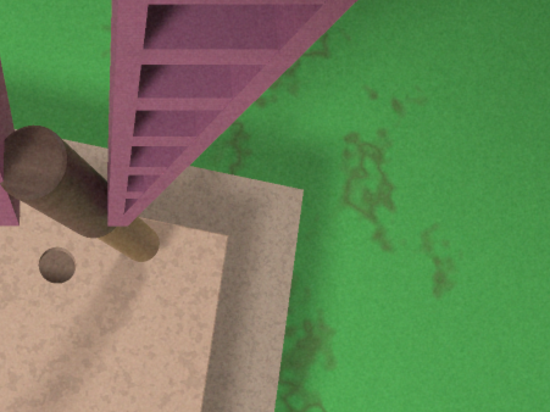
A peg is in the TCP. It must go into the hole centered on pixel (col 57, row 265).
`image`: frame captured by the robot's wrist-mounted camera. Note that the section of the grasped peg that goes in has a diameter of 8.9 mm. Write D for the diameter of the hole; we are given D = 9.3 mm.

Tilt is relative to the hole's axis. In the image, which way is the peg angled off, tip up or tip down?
Tip up

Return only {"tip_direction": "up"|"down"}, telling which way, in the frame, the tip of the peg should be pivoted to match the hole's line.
{"tip_direction": "down"}

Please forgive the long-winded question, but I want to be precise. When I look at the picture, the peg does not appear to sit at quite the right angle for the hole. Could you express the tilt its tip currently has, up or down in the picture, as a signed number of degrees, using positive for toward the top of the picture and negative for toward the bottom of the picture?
+3.5°

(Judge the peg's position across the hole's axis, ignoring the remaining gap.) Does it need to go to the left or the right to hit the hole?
left

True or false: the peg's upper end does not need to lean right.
false

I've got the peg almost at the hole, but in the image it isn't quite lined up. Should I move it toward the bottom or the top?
bottom

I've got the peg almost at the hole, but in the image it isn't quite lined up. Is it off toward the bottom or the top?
top

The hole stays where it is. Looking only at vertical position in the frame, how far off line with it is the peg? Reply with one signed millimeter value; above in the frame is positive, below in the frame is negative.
+4.6 mm
